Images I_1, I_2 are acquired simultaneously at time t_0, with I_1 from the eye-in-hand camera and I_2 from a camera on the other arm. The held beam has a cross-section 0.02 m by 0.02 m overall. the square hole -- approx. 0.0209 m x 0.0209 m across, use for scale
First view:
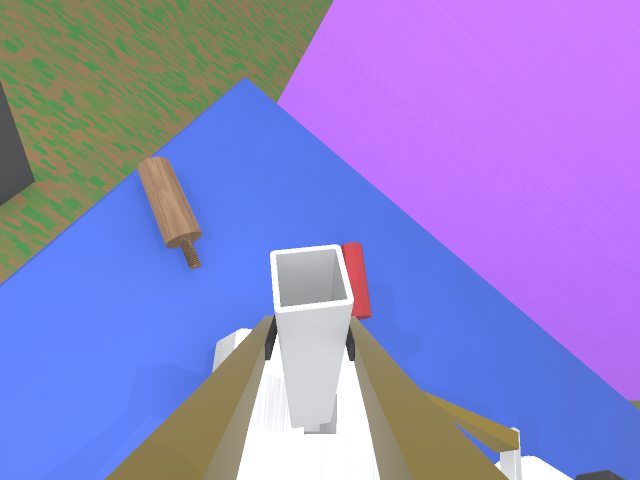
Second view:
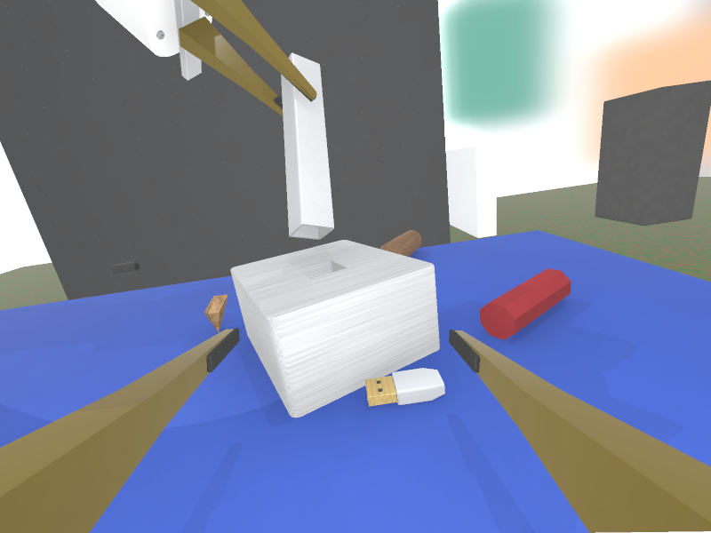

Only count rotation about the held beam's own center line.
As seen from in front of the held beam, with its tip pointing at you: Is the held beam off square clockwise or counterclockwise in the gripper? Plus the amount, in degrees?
Clockwise, 8°
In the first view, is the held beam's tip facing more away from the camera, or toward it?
Away
